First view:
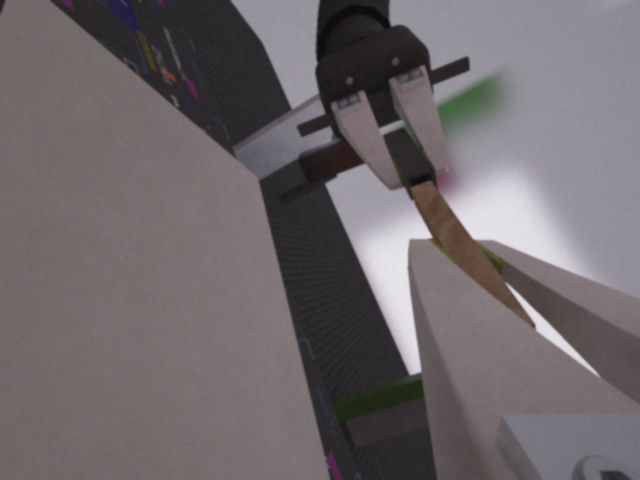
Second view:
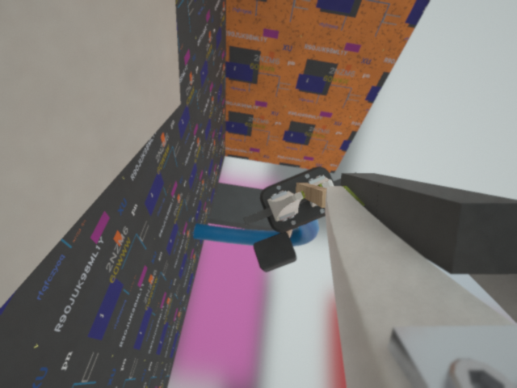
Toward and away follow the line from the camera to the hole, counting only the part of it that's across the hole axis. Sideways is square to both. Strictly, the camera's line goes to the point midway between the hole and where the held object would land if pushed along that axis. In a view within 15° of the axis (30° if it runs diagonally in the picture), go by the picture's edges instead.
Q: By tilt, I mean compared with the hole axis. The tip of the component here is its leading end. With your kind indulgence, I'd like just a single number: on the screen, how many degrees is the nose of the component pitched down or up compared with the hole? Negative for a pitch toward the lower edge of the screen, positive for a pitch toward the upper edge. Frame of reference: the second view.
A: +4°
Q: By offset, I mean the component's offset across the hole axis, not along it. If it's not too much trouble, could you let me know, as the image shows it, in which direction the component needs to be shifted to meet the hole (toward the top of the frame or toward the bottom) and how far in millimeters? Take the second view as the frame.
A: Toward the top of the frame, 10.5 mm
